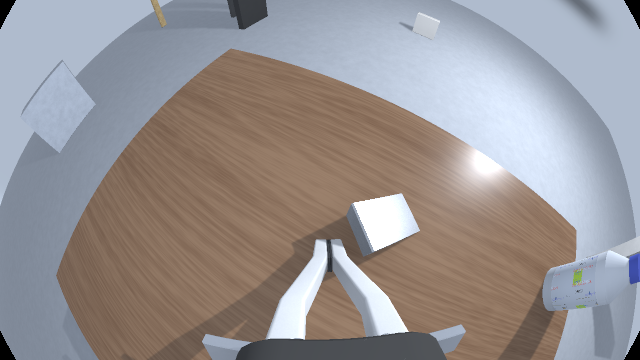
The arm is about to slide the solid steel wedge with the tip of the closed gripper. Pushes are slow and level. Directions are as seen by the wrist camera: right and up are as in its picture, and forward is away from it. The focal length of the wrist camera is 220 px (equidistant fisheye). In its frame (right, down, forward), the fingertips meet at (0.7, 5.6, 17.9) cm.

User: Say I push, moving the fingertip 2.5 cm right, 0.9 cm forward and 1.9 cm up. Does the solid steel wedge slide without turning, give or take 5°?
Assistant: No.

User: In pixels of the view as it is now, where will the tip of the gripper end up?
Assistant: (356, 222)
